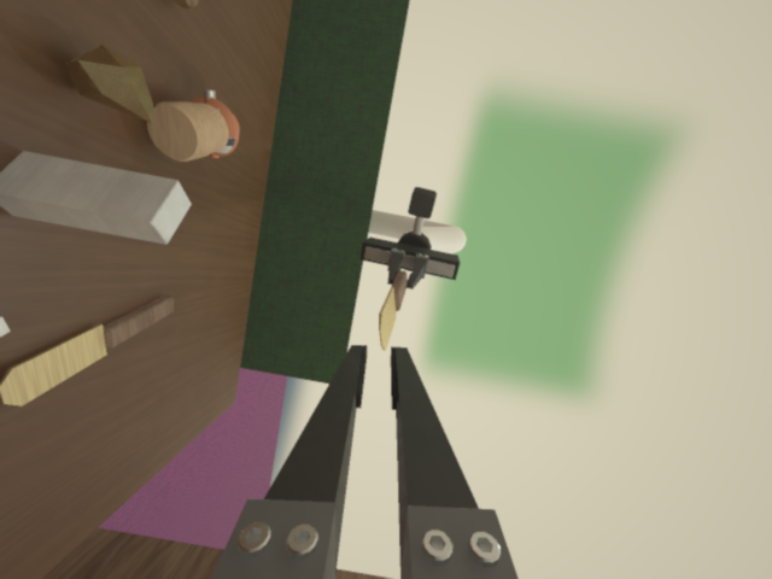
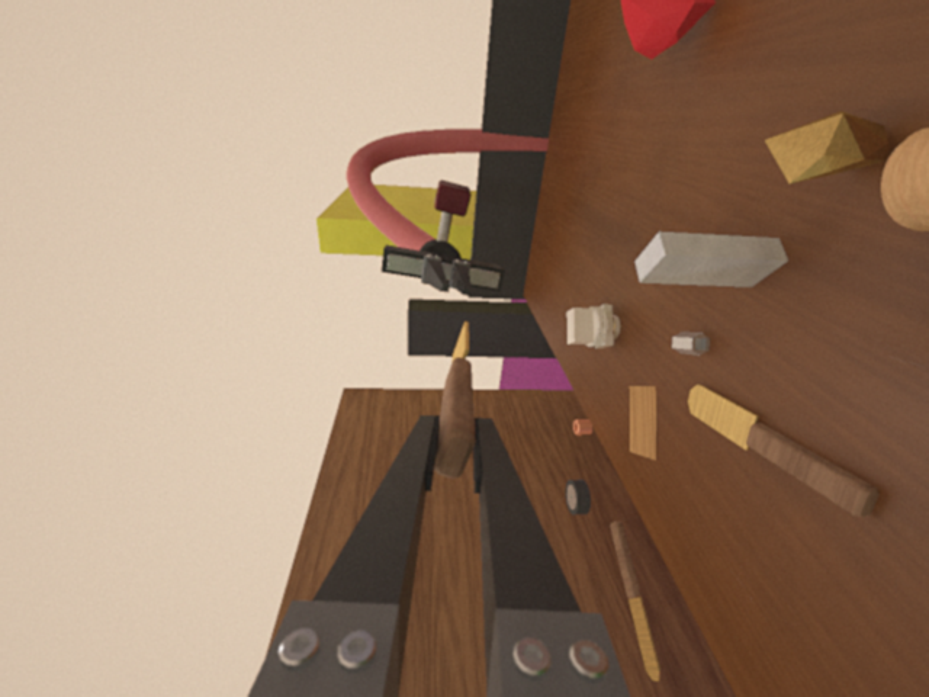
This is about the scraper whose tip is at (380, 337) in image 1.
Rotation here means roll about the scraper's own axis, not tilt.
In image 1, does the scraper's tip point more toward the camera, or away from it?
toward
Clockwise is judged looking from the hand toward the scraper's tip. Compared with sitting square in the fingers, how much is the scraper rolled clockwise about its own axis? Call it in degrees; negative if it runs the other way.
+16
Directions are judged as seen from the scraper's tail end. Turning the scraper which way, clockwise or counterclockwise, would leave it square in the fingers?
counterclockwise
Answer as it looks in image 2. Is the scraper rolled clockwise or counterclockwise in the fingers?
clockwise
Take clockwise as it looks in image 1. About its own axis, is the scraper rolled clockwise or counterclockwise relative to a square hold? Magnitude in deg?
counterclockwise, 16 degrees
